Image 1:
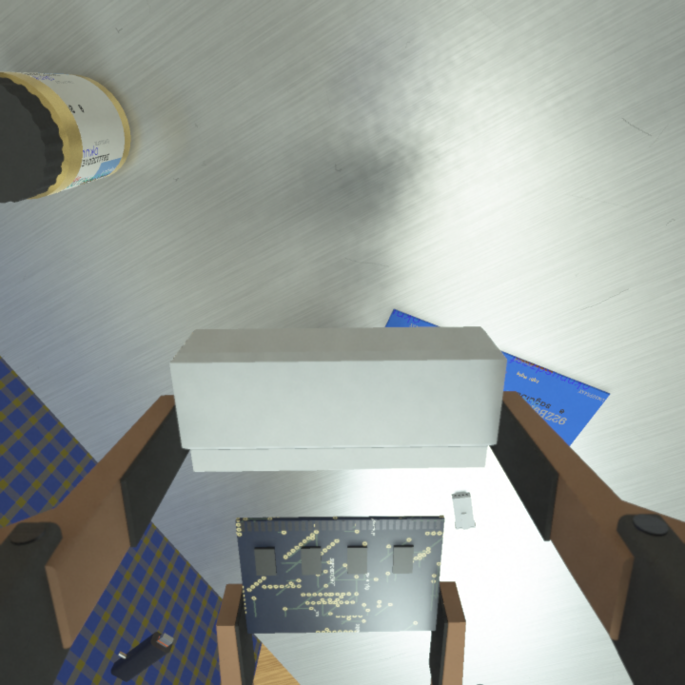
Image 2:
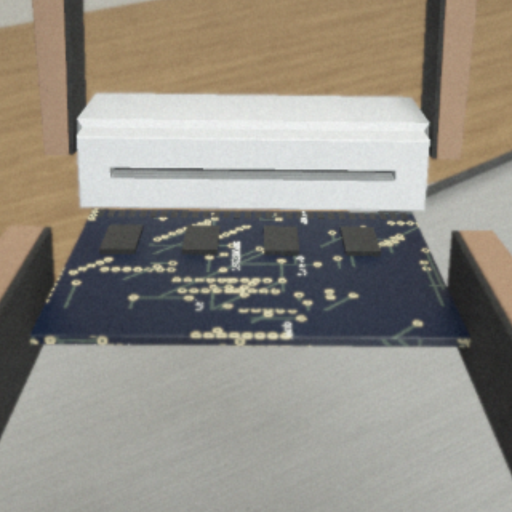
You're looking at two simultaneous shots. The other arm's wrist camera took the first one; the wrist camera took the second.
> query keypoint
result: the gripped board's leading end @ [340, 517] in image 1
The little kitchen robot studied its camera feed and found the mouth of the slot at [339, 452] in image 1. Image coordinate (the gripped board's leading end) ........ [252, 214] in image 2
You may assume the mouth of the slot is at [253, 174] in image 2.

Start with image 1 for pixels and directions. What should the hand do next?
It's lined up and straight, so push it straight in.
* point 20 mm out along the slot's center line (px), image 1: [340, 509]
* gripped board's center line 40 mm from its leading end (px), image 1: [341, 614]
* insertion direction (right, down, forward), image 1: [-0.01, -0.93, -0.38]
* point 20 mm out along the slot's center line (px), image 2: [253, 208]
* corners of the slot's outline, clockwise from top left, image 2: [110, 167], [395, 170], [394, 181], [110, 178]
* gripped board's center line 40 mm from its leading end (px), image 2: [251, 316]
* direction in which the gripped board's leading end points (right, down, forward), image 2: [-0.02, -0.28, 0.96]
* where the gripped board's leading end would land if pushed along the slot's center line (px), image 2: [253, 174]
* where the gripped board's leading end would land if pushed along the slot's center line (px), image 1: [339, 452]
